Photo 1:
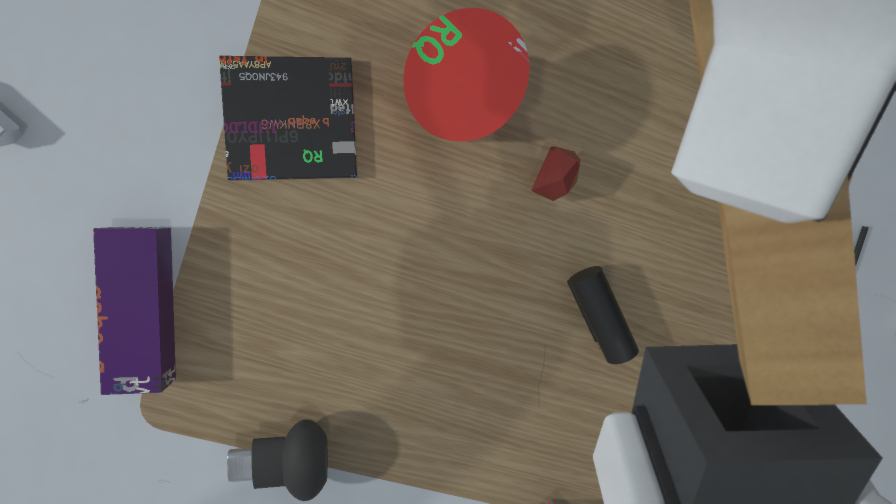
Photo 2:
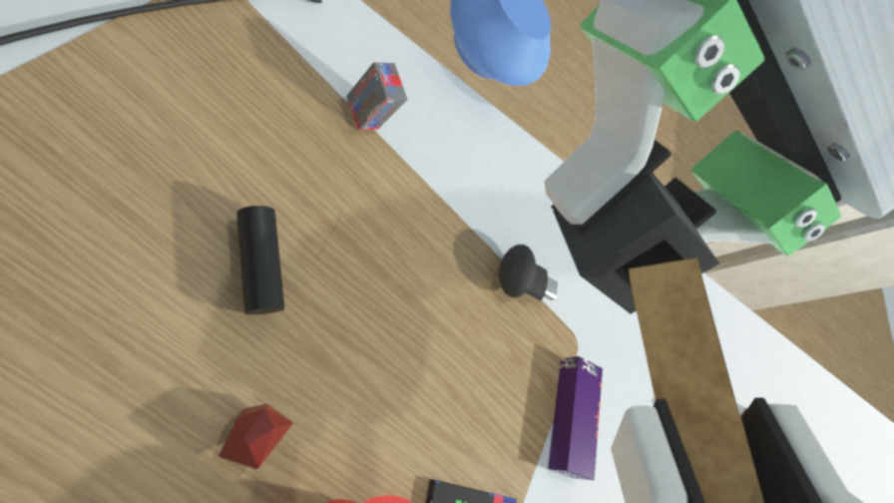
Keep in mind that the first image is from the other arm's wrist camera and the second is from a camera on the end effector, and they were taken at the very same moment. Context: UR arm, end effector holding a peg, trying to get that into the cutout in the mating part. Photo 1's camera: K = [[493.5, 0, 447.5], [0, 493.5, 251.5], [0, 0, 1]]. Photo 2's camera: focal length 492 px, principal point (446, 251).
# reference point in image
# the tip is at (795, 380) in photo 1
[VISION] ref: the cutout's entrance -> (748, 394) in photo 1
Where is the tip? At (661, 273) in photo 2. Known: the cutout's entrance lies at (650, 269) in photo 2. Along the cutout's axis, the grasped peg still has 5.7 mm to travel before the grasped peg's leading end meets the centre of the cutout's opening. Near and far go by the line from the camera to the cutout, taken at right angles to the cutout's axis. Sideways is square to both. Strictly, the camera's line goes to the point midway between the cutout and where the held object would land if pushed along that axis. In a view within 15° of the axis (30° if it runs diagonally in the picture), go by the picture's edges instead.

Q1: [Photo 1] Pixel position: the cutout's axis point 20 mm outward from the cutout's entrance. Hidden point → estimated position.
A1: (784, 298)

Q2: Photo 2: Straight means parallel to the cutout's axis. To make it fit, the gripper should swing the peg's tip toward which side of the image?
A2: Left

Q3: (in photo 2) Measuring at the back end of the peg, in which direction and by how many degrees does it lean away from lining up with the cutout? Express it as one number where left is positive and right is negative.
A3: +15°

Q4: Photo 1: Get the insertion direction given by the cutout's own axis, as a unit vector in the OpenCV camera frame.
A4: [0.03, 0.87, 0.50]

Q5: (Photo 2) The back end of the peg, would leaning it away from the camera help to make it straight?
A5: No

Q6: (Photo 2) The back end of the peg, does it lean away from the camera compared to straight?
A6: Yes

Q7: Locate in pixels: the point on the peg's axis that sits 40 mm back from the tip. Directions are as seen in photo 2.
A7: (706, 462)

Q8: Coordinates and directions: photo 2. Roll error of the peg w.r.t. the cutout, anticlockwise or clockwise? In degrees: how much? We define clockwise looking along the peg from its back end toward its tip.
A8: clockwise, 21 deg

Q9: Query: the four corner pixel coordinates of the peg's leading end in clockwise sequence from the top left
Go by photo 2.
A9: (628, 269), (697, 257), (692, 277), (631, 287)

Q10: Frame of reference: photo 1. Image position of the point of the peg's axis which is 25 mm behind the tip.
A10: (778, 230)

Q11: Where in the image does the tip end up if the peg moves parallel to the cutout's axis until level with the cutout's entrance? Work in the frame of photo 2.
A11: (651, 255)

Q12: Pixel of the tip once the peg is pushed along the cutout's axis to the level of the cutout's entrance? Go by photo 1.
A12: (784, 405)

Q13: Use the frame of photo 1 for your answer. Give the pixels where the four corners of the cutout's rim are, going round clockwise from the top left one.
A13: (686, 365), (767, 363), (821, 429), (726, 431)

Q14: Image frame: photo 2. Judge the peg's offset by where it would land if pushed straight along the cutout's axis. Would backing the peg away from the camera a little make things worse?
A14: No

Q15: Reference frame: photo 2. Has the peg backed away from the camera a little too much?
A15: No

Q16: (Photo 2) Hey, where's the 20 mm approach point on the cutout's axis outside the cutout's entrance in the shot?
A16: (688, 337)

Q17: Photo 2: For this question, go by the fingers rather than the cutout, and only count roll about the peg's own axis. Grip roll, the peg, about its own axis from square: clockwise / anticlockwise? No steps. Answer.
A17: anticlockwise

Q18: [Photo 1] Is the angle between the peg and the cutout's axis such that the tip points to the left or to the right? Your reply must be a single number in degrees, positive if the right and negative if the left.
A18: +21

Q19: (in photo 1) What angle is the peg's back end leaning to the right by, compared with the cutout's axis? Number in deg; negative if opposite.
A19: -21
